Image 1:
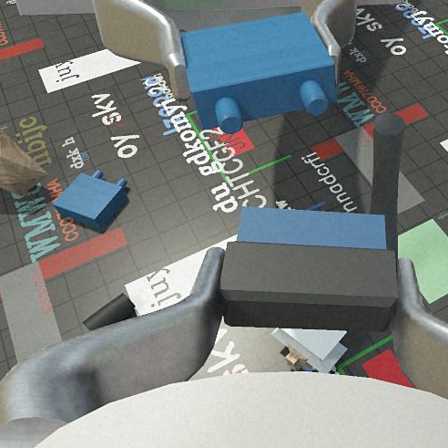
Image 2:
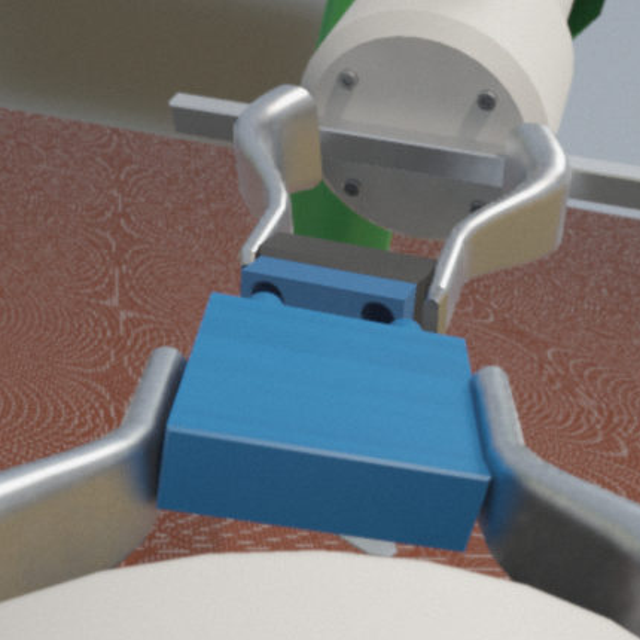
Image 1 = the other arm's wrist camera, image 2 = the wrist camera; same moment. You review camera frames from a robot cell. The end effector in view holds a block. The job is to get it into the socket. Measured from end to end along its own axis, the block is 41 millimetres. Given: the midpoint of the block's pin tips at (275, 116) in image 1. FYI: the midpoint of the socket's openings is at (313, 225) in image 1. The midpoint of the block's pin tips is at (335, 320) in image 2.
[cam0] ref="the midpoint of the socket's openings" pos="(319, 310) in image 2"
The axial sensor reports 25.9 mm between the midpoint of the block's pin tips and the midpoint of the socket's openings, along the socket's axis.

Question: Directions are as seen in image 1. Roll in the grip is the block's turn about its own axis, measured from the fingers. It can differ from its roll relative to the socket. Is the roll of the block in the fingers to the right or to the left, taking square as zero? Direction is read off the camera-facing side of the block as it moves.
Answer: left
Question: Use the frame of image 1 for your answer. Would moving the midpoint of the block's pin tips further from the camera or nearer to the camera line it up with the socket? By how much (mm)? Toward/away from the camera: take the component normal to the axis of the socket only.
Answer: 9 mm further
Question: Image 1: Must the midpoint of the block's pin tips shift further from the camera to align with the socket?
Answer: yes
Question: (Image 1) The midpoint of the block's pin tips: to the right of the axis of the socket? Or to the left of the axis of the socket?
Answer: left
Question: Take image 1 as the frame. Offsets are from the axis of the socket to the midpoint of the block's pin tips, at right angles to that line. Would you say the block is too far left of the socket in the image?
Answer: Yes
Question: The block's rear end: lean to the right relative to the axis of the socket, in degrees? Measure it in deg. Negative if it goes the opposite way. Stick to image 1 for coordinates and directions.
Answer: -16
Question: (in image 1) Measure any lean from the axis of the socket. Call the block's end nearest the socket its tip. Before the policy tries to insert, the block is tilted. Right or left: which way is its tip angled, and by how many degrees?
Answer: Right, 16 degrees
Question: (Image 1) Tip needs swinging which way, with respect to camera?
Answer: Away from the camera.
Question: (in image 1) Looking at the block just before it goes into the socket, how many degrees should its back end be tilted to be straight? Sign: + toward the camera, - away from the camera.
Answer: +8°
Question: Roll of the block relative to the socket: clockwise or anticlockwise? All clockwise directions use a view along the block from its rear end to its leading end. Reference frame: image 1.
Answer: clockwise
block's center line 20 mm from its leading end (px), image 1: (260, 75)
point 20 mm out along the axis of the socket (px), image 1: (316, 164)
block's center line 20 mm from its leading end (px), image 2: (330, 392)
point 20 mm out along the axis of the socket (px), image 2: (280, 349)
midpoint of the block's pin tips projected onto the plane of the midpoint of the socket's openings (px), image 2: (379, 272)
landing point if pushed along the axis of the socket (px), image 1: (265, 193)
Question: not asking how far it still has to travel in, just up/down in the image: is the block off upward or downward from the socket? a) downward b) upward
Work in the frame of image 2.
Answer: b
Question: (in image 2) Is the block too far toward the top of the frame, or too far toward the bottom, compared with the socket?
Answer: Too far toward the top
